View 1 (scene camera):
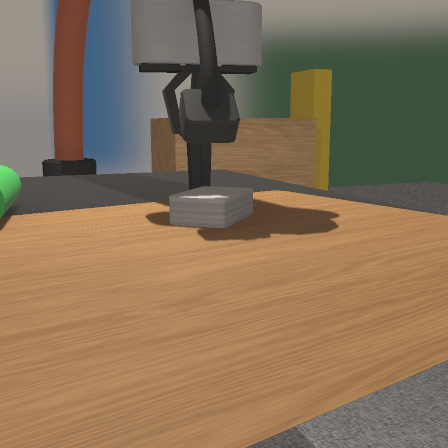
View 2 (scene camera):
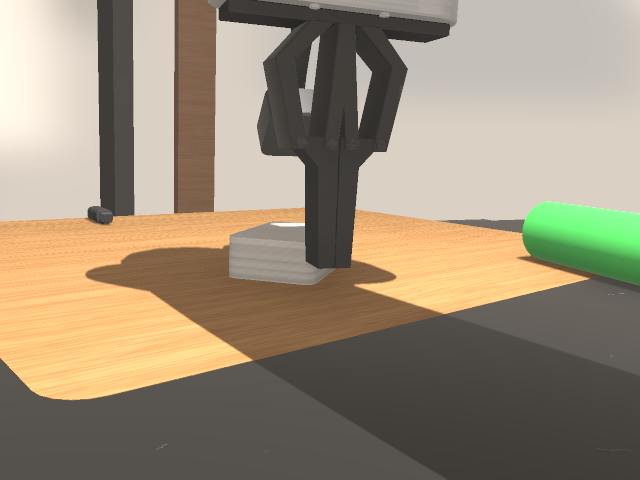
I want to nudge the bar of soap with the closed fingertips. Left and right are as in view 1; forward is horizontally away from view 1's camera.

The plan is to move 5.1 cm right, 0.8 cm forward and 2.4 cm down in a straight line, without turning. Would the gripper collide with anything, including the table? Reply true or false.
true
